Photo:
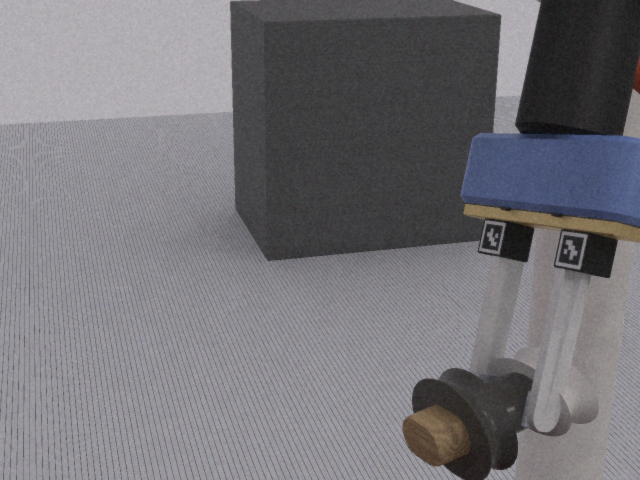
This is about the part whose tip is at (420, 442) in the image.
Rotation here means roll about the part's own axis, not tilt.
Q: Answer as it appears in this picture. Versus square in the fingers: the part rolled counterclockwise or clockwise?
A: Clockwise
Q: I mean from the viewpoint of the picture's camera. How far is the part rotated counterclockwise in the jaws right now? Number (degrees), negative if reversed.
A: -6
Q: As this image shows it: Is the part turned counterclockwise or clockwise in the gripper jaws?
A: Clockwise
